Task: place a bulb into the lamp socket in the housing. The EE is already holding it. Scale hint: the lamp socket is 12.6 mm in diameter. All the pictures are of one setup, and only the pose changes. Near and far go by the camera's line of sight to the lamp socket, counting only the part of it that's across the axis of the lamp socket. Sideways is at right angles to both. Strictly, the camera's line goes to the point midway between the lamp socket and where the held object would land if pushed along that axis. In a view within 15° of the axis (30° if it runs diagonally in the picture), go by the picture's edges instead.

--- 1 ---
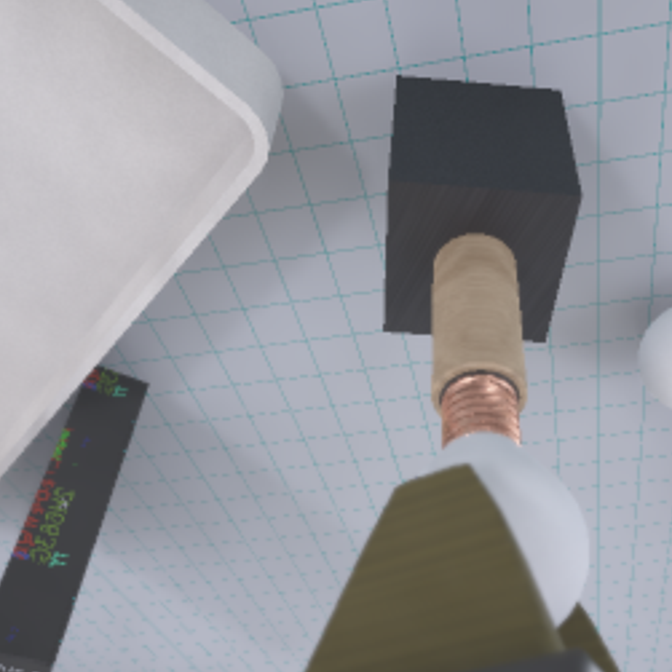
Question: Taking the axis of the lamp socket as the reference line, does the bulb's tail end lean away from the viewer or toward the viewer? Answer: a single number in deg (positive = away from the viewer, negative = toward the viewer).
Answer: 0
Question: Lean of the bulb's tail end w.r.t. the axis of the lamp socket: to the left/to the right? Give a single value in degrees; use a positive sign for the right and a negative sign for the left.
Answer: 0
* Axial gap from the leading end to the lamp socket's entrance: 0.1 mm

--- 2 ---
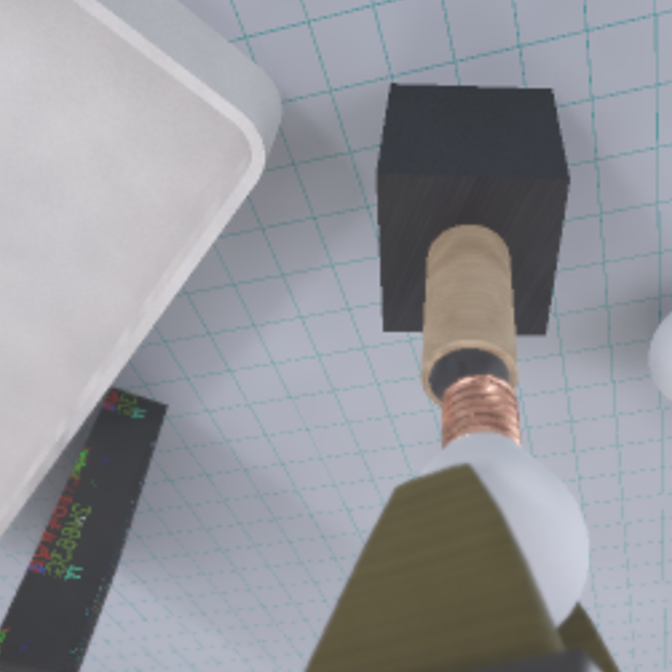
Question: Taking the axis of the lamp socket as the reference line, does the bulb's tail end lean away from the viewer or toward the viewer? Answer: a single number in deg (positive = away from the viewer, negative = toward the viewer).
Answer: 4
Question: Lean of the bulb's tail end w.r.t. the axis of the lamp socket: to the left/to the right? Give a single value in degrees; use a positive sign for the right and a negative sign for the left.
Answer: 1
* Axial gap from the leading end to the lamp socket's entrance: 1.4 mm

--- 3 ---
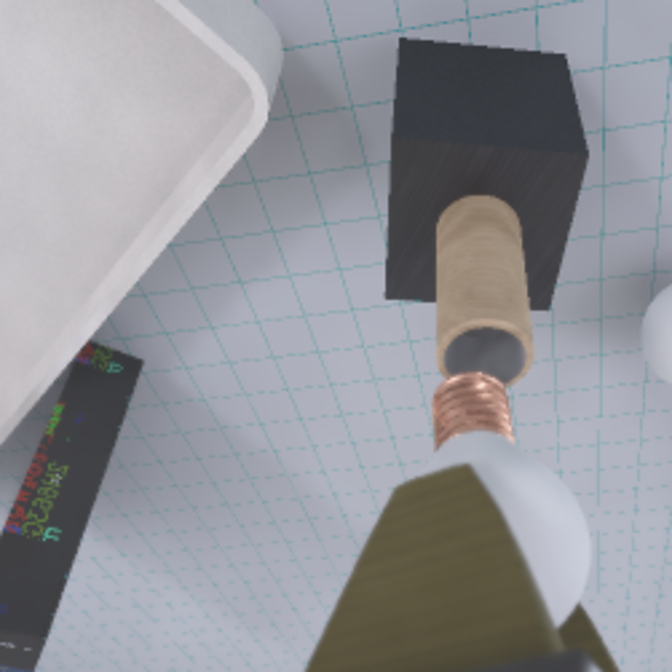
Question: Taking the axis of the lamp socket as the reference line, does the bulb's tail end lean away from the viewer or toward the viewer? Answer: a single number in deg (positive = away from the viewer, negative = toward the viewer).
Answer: 2
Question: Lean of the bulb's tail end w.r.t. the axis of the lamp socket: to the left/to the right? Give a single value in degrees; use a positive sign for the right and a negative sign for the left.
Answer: 3
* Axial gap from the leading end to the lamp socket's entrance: 3.3 mm

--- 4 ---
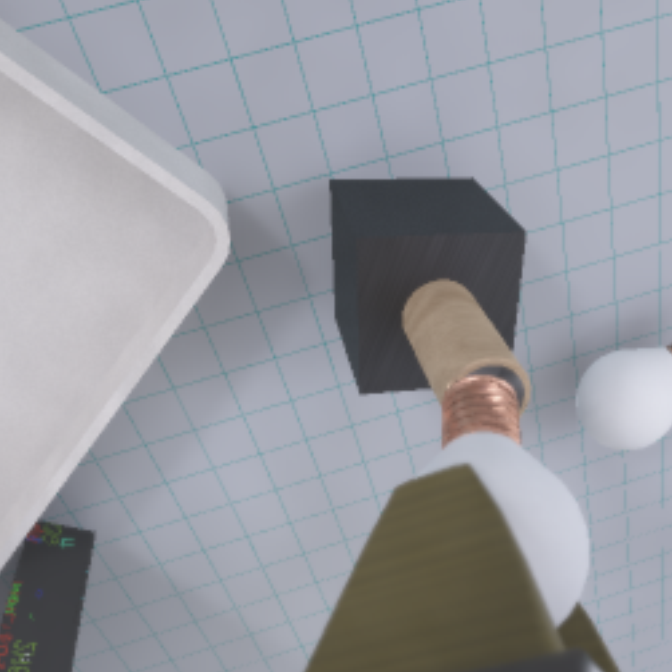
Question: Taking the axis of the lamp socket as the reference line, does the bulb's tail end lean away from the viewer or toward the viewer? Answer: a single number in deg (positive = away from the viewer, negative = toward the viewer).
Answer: 7
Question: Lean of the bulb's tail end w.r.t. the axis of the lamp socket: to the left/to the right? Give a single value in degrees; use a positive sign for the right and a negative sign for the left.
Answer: -19
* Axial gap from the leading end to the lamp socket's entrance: 4.9 mm

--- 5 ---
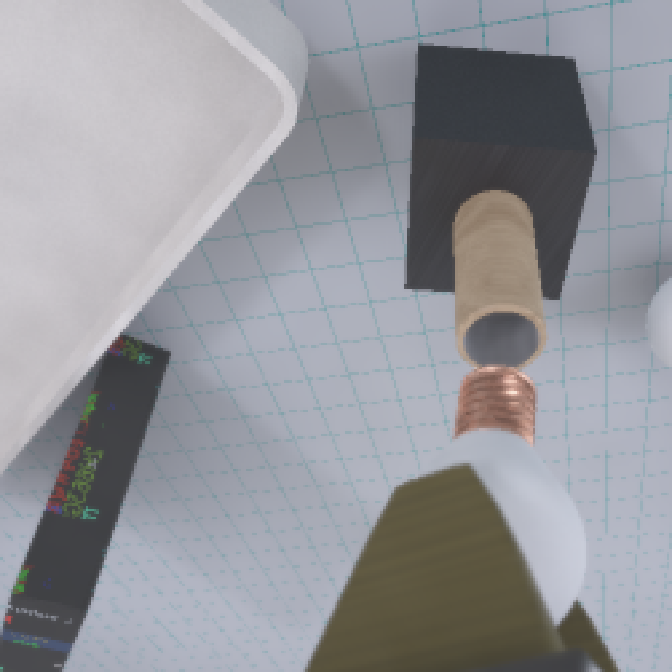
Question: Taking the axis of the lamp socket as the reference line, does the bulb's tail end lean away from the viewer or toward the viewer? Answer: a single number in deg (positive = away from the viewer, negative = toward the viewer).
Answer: 6
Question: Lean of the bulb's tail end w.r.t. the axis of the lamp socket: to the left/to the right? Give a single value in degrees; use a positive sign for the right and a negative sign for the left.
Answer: -7
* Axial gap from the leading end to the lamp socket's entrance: 12.8 mm

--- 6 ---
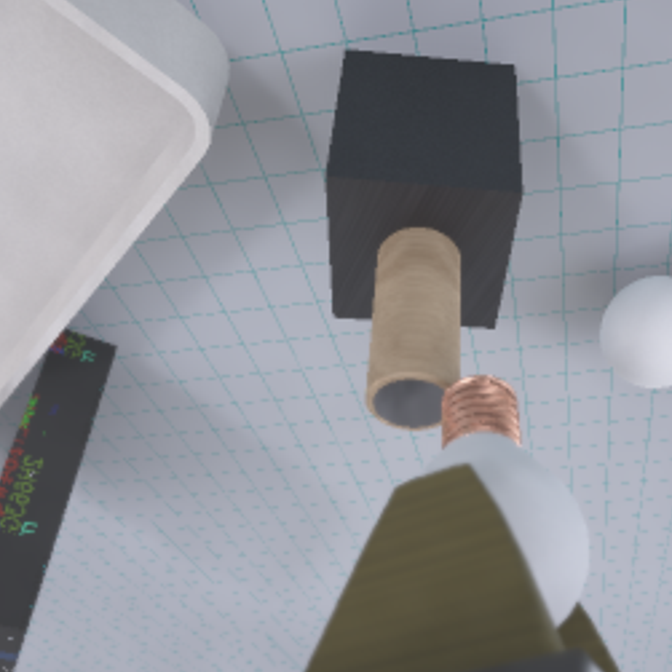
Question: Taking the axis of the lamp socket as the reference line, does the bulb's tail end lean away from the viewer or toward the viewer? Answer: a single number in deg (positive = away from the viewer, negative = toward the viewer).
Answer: -6
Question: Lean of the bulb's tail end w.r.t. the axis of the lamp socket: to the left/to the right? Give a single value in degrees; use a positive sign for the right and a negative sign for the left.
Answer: 1
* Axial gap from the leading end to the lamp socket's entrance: 0.7 mm

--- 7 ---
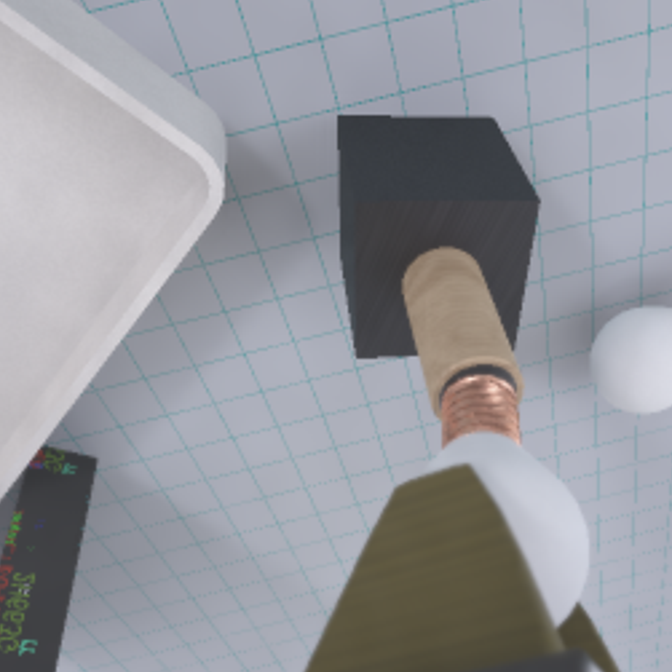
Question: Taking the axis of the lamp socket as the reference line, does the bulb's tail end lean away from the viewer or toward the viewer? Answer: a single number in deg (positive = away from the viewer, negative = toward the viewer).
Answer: 3
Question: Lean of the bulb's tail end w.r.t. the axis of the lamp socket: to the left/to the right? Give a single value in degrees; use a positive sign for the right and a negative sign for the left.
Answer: -11
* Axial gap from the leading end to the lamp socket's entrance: 1.2 mm

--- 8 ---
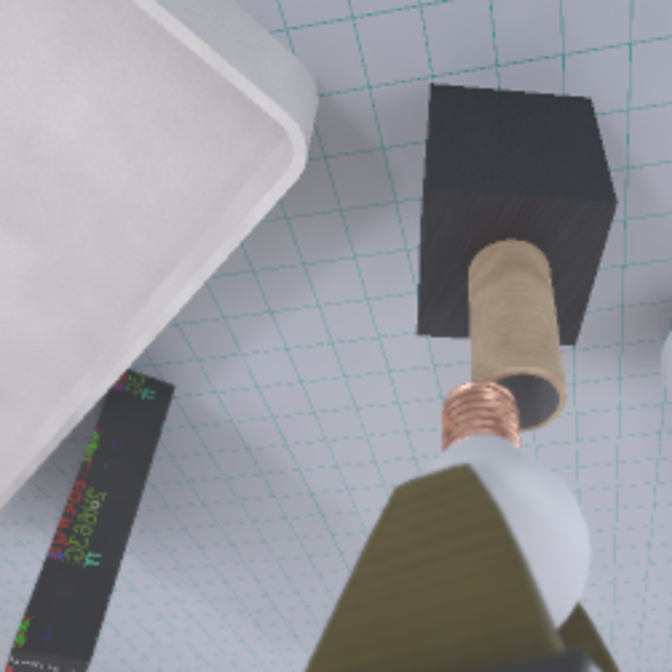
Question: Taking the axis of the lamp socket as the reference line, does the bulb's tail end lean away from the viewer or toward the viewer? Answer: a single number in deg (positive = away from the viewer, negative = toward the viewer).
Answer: -3
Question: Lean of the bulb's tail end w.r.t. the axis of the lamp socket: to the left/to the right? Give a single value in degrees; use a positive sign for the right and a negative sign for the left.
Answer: 0
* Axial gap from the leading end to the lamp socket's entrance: 1.6 mm
